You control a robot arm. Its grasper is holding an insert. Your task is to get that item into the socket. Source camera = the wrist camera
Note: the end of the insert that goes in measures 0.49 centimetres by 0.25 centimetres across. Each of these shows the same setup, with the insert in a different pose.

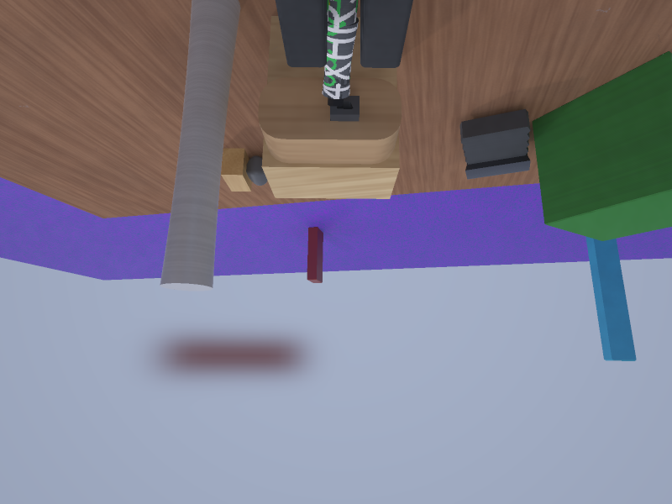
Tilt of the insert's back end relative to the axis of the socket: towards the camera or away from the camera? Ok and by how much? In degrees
0°

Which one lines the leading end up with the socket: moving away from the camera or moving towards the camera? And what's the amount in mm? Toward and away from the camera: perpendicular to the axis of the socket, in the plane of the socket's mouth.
0.4 mm towards

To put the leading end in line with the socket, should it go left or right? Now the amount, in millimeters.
3.1 mm right

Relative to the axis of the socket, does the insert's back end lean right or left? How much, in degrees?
3° right
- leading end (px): (335, 103)
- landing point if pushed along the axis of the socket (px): (335, 104)

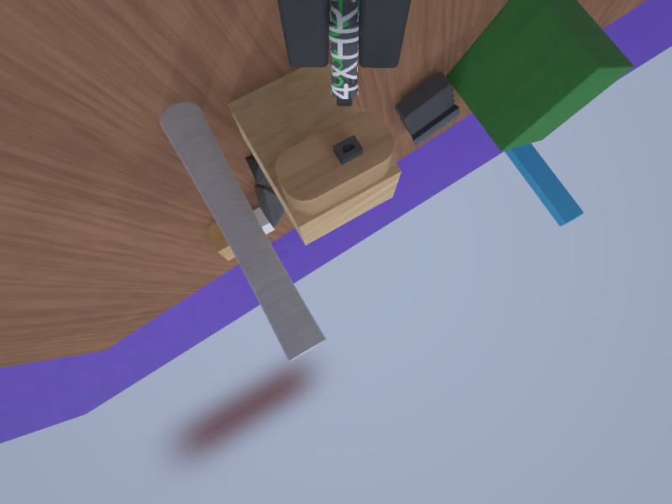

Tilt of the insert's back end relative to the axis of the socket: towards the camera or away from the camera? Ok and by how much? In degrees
0°

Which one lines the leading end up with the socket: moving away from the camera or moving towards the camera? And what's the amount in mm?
2.4 mm towards

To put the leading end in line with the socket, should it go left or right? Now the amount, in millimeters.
1.5 mm right

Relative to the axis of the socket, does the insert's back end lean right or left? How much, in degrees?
1° left
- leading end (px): (344, 103)
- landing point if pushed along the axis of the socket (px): (344, 141)

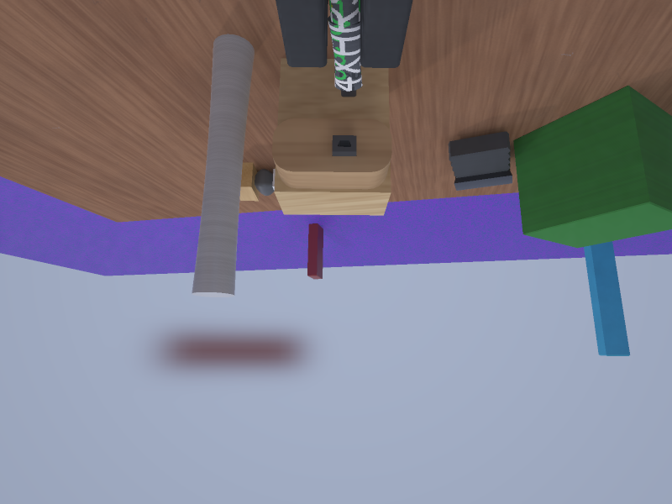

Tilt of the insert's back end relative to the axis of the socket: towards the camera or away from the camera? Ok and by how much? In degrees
5° towards

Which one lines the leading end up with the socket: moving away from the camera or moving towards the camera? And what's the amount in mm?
2.7 mm towards

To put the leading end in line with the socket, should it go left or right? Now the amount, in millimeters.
1.1 mm left

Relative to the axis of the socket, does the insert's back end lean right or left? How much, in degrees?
2° left
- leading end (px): (348, 94)
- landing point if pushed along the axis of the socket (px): (347, 137)

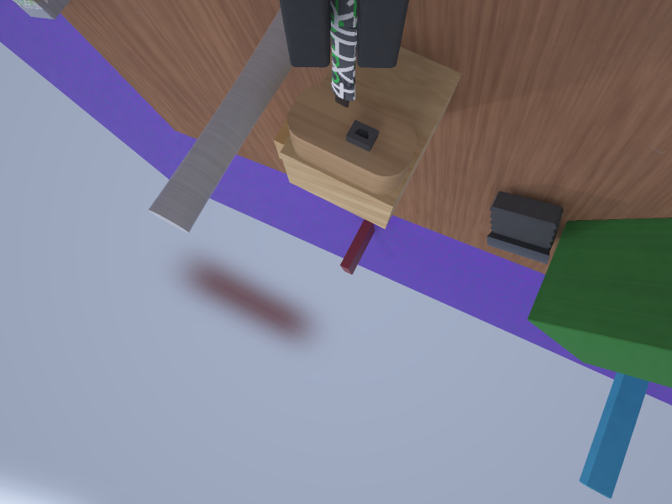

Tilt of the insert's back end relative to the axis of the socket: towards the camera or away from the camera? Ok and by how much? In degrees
0°

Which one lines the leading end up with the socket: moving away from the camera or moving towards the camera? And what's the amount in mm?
3.6 mm towards

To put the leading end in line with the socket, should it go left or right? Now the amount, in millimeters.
6.9 mm right

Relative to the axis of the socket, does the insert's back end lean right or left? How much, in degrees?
0°
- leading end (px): (343, 102)
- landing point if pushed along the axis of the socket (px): (343, 122)

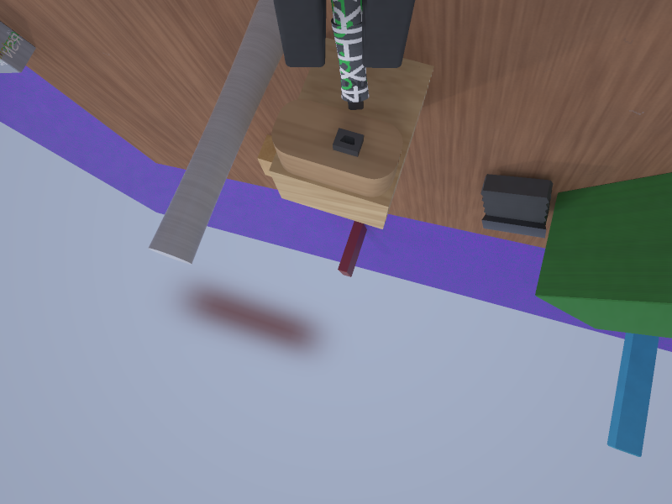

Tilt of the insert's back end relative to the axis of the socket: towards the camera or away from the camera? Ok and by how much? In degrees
3° away

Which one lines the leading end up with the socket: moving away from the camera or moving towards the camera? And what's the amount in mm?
3.9 mm towards

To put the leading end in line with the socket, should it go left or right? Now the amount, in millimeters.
2.7 mm left

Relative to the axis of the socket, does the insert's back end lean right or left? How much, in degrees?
4° left
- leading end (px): (356, 107)
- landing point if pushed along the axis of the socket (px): (355, 129)

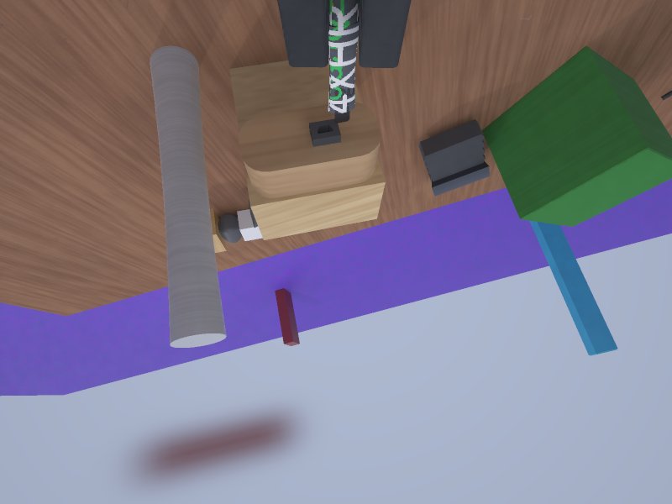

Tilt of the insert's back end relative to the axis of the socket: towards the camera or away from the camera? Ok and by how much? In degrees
2° away

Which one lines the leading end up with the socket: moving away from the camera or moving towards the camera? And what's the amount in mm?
0.5 mm away

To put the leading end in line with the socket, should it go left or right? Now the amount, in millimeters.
5.3 mm left

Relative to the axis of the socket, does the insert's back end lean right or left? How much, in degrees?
0°
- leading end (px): (341, 119)
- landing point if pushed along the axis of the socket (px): (341, 130)

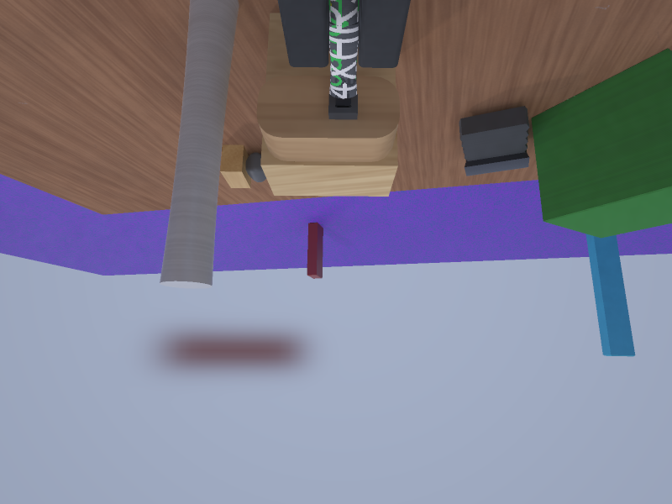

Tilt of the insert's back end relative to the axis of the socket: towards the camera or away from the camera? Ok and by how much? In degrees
0°

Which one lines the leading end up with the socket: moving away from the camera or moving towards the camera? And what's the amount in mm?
0.0 mm

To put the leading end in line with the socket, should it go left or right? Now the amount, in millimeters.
0.0 mm

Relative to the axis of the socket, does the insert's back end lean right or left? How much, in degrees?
0°
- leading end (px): (343, 102)
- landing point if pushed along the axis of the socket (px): (343, 103)

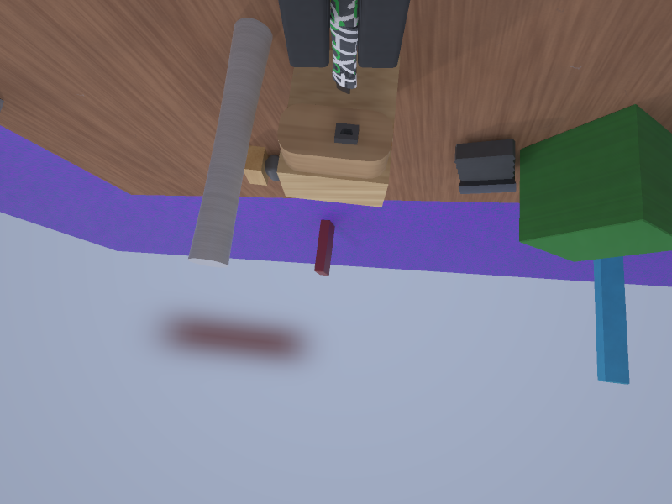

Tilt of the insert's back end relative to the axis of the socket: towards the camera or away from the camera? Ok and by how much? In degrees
8° towards

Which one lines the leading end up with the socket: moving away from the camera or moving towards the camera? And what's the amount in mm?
3.6 mm away

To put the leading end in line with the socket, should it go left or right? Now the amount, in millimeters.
1.1 mm right

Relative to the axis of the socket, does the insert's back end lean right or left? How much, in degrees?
0°
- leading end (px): (344, 89)
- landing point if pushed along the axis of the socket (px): (343, 139)
